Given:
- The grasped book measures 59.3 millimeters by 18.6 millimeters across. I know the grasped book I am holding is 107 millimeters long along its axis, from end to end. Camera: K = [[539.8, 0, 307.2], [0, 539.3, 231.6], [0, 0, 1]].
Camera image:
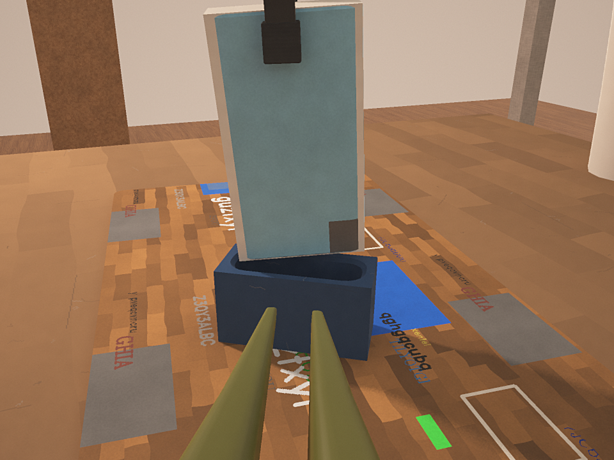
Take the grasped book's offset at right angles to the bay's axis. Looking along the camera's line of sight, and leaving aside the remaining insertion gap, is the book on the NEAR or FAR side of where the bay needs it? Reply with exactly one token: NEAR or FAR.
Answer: FAR
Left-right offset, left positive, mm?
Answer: -2 mm
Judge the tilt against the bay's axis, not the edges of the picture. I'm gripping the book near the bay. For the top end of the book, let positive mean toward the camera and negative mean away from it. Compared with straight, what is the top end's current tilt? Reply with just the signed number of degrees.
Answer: 7
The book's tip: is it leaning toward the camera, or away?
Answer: away
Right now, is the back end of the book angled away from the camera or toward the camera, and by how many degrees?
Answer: Toward the camera, 7 degrees
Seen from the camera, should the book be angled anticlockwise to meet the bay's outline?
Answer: No
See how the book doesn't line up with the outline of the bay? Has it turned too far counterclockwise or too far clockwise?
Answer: counterclockwise
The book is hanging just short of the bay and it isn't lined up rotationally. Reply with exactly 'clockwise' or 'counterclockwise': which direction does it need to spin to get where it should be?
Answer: clockwise
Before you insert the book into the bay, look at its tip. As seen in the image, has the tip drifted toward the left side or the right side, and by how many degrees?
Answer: The right side, 4 degrees
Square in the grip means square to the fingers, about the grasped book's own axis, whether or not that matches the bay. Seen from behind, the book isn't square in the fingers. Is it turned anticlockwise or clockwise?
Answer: anticlockwise
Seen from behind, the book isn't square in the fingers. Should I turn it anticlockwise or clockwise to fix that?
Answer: clockwise
